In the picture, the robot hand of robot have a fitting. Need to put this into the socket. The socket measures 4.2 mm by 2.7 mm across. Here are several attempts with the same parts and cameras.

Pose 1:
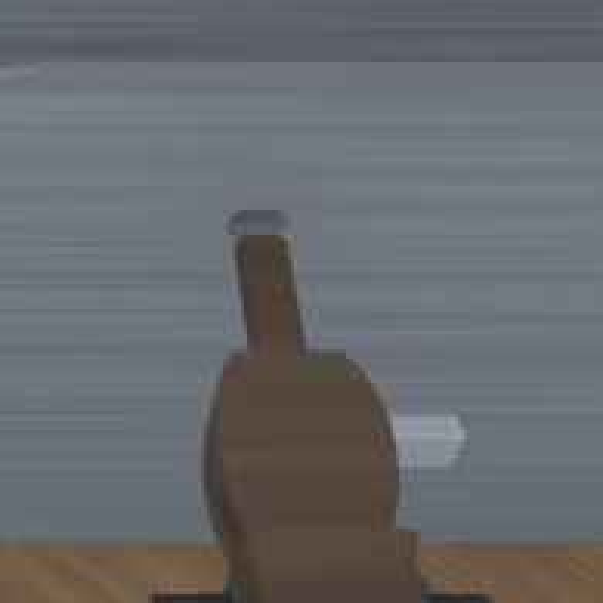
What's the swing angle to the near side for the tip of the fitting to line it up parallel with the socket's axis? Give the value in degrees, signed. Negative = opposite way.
0
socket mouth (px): (257, 226)
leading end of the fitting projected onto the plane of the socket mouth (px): (257, 226)

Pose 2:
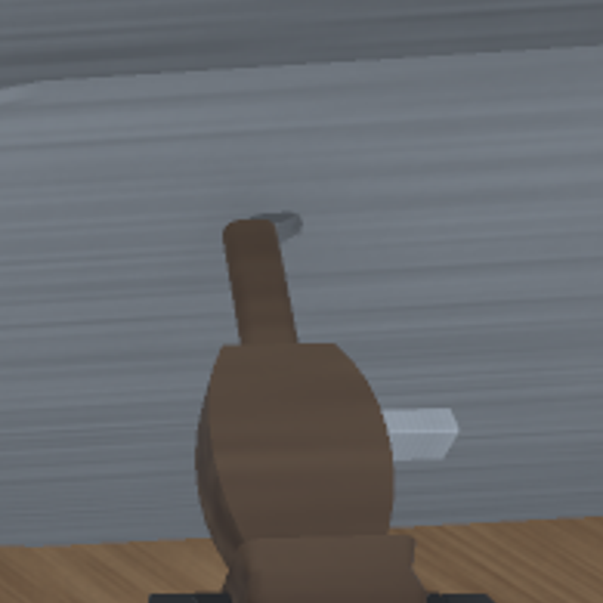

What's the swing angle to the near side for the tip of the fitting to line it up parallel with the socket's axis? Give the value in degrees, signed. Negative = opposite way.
-2
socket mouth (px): (271, 229)
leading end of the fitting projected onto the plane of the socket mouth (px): (248, 228)
